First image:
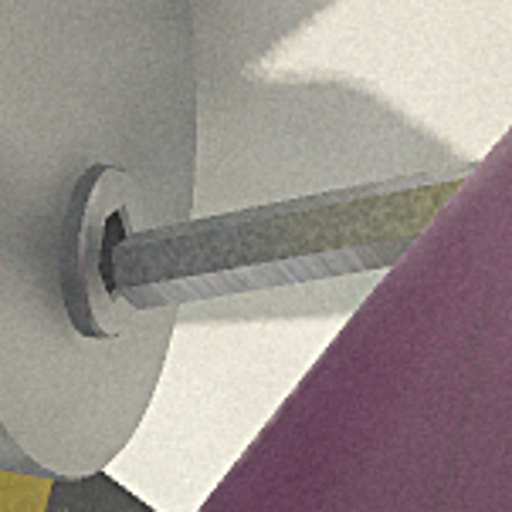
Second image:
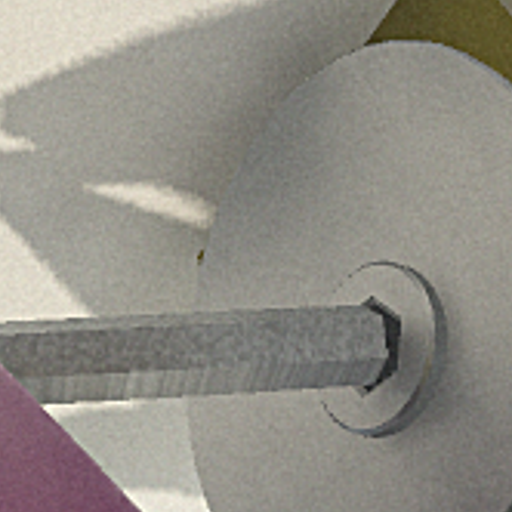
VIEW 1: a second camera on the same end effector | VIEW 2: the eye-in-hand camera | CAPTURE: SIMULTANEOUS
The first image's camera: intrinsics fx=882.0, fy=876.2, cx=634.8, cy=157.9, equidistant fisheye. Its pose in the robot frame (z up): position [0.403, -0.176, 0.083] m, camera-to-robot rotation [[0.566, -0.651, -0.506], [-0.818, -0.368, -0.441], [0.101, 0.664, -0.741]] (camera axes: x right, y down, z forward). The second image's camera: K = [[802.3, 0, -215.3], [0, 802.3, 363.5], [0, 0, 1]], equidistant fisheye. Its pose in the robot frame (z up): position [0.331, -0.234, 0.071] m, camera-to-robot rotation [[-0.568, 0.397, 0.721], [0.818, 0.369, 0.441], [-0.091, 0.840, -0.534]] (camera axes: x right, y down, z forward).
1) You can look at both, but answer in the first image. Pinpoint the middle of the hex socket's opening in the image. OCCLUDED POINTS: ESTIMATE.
(117, 253)
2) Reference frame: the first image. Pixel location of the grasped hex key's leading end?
(130, 272)
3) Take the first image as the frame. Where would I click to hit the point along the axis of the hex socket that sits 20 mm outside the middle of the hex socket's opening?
(350, 271)
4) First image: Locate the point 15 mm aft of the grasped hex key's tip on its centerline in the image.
(282, 243)
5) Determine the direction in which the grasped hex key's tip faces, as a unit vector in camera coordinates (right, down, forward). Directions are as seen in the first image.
[-0.98, 0.20, 0.08]
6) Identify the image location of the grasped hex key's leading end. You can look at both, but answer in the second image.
(372, 344)
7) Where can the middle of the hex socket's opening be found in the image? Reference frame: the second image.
(368, 346)
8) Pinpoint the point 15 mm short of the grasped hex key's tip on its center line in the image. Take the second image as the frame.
(205, 353)
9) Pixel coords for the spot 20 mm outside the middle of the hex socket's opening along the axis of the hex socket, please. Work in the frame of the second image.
(180, 294)
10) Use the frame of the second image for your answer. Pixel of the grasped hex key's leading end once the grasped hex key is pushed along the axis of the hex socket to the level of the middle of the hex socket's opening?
(381, 346)
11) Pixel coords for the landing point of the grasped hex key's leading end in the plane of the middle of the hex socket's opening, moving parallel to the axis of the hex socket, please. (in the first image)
(118, 271)
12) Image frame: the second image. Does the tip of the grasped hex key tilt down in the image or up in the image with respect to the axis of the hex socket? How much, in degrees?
15 deg up
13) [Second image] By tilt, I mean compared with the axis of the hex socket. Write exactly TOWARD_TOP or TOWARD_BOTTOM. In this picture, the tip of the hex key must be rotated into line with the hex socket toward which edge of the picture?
TOWARD_BOTTOM
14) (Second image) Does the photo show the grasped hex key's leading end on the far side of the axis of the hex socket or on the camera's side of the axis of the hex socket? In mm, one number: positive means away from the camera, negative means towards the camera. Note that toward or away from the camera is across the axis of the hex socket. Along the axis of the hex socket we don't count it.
-1.5
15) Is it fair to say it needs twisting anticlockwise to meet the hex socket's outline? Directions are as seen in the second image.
No
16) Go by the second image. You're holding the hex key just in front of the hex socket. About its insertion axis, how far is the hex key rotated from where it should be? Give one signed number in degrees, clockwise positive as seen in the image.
-8°
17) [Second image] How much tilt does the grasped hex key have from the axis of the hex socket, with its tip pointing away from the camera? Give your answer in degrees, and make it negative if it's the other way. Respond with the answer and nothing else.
-15
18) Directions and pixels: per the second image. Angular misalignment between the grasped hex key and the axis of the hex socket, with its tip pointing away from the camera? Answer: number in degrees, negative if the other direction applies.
-15
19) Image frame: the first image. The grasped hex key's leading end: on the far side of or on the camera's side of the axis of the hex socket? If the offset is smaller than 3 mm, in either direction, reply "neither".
neither
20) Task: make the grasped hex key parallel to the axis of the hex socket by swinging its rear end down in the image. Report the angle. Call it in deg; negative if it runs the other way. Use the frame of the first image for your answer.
12
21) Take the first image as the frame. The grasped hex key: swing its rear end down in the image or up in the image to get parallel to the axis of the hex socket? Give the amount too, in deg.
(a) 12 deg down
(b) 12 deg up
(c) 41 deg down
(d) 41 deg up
a
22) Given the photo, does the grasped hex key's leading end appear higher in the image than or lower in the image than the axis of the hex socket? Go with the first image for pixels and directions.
Lower
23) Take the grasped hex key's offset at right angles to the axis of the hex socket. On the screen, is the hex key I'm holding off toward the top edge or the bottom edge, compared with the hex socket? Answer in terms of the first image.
bottom
